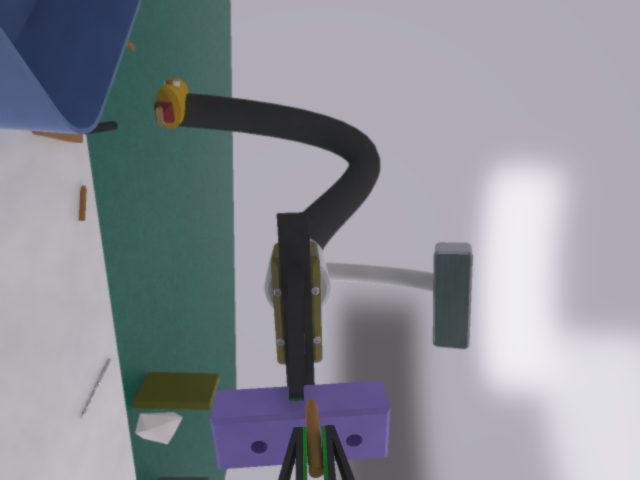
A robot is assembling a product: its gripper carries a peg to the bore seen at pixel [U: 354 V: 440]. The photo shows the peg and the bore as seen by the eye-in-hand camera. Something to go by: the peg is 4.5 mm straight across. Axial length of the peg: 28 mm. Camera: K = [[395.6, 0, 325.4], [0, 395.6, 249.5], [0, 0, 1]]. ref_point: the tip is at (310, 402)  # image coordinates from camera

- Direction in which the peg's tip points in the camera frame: [-0.09, -0.37, 0.93]
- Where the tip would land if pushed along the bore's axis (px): (310, 400)
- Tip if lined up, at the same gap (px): (354, 442)
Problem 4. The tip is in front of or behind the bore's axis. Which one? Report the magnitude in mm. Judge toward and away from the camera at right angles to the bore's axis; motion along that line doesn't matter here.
22 mm in front
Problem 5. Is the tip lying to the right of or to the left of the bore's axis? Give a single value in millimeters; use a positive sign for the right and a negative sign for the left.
-14
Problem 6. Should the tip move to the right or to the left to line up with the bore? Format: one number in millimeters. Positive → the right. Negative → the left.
14
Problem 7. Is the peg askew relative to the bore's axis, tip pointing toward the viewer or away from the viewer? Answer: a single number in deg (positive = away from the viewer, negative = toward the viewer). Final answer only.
1
